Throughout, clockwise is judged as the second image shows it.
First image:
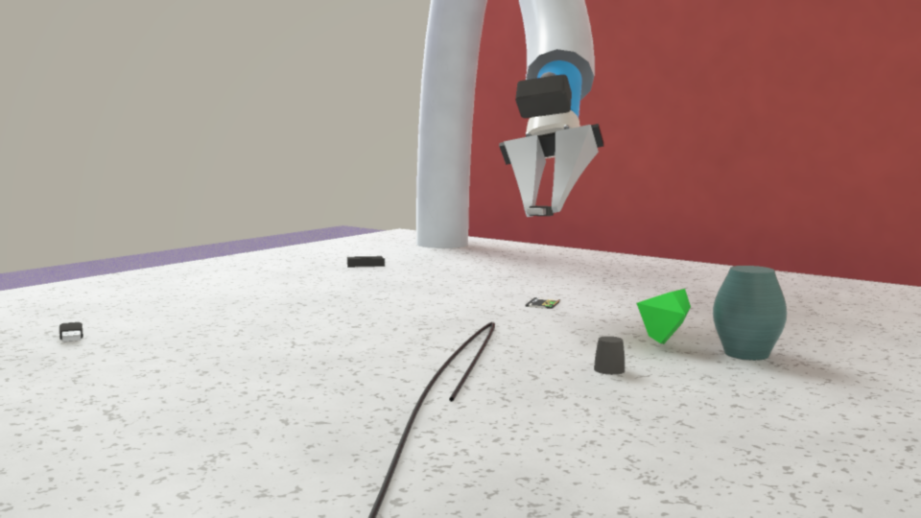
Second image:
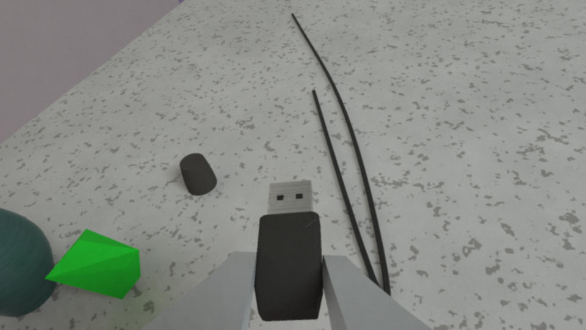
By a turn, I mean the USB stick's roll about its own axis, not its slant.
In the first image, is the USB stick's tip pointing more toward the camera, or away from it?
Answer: toward
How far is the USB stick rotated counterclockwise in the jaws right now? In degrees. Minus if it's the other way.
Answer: 12
